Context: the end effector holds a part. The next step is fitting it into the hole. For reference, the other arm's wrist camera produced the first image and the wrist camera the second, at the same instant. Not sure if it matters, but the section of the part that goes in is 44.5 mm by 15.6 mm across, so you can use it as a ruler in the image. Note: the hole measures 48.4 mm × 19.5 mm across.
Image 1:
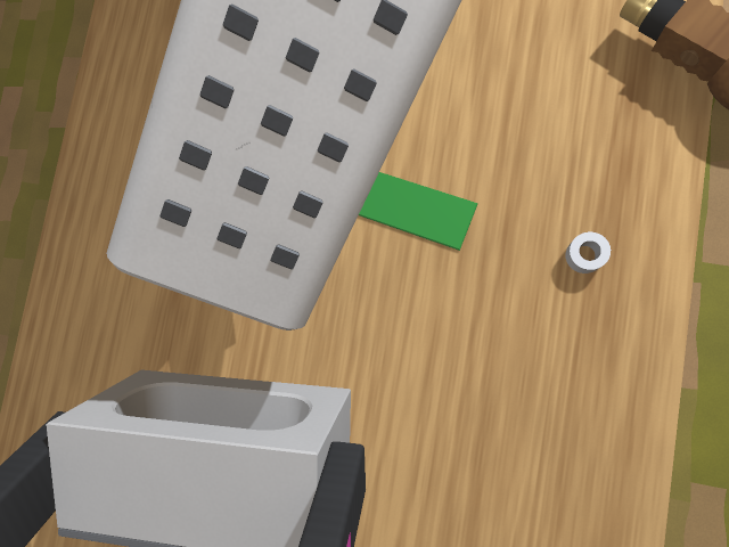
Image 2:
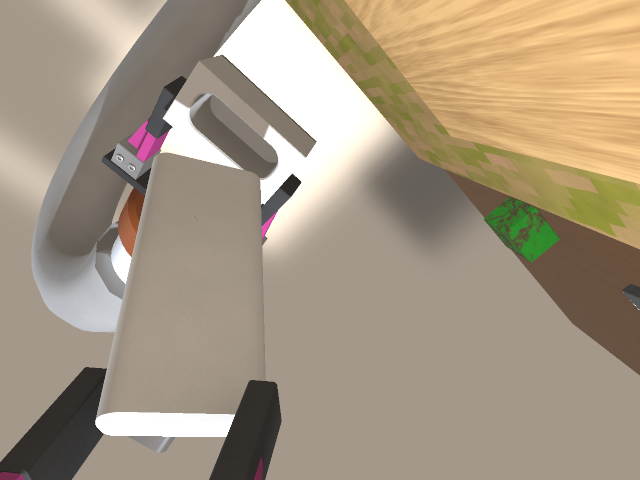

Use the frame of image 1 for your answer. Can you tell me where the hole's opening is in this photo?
(213, 403)
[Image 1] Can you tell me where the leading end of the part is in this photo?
(212, 290)
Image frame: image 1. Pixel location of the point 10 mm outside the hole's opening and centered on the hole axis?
(212, 366)
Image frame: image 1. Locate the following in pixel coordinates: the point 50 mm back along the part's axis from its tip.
(297, 71)
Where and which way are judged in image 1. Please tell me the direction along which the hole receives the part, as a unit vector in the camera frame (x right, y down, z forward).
[-0.03, 0.98, 0.19]
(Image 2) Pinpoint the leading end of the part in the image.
(208, 174)
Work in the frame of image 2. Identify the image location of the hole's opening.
(233, 138)
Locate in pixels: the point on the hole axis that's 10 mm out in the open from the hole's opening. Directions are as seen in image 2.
(226, 143)
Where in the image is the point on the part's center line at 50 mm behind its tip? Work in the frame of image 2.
(200, 266)
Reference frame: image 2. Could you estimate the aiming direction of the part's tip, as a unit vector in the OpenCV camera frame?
[-0.11, -0.77, 0.63]
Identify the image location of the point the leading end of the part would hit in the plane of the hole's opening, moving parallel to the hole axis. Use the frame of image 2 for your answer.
(233, 153)
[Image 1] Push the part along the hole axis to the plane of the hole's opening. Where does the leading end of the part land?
(216, 416)
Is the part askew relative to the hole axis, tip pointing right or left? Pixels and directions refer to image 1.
Left
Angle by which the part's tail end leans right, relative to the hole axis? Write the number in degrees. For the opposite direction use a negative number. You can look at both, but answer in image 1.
20
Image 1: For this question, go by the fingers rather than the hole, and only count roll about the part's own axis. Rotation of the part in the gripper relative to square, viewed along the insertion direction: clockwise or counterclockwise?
Clockwise
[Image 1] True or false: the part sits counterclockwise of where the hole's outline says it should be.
True.
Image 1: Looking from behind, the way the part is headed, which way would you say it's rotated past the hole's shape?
Counterclockwise.
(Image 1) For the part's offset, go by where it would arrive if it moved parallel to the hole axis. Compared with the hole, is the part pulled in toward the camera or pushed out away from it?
Pulled in
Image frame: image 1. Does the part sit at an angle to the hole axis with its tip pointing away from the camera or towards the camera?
Away
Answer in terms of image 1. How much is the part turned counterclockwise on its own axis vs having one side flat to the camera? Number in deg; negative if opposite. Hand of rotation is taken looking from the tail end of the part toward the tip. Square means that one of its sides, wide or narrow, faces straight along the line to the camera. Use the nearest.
-2
